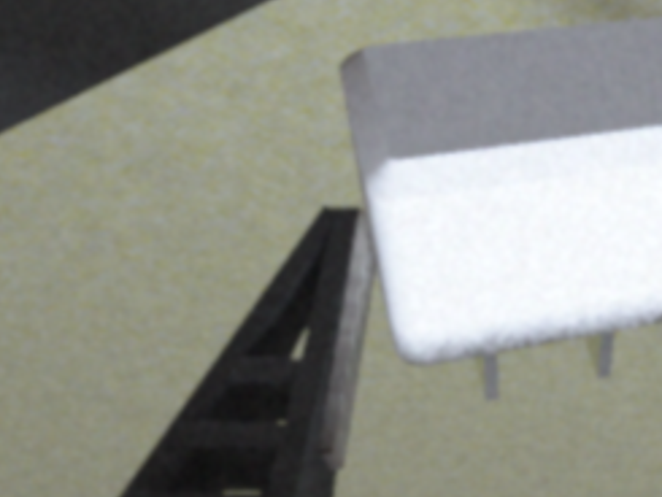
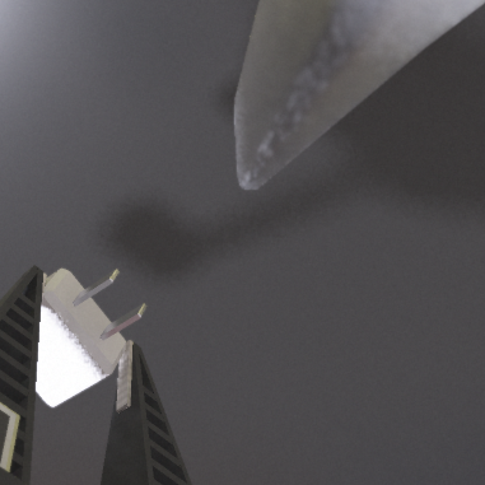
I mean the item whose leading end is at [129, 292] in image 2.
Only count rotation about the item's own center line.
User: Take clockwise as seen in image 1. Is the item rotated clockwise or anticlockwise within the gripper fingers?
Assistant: Anticlockwise
